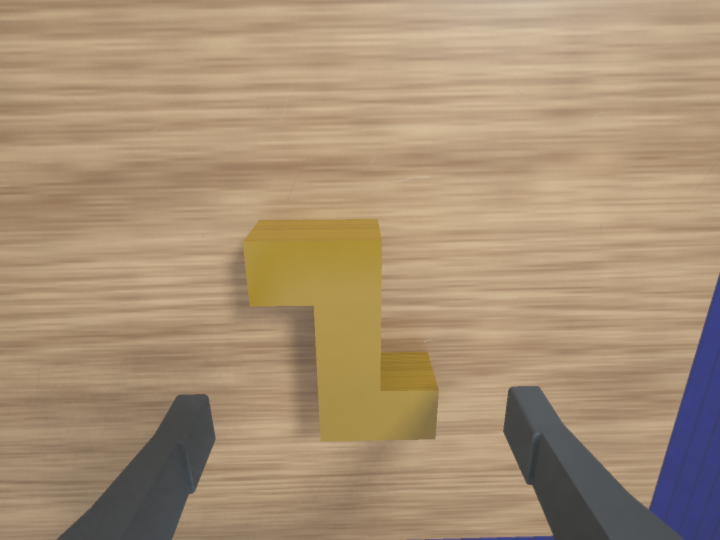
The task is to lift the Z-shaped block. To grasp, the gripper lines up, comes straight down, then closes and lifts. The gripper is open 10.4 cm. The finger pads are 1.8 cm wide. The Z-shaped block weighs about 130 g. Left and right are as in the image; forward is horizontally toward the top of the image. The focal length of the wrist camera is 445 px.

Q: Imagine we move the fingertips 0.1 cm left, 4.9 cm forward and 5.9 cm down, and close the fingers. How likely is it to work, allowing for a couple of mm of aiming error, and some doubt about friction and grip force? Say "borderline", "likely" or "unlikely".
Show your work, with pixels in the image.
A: Open fingertips: (237, 236) and (474, 231)
Their height above the table: 1.5 cm
Way in: clear.
The fingers overlap it by 1.8 cm from their tips.
Width at the pads: 5.6 cm
Once gripped, the pads press on it about 5° from head-on.
Weight: about 130 g
Center of mass: (348, 331), 4.9 cm horizontally from the middle of where it's gripped
The pads can hold that.
Answer: likely

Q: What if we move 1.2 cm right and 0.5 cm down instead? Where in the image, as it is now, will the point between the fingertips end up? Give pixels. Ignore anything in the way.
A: (392, 403)

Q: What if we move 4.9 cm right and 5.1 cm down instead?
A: (463, 339)
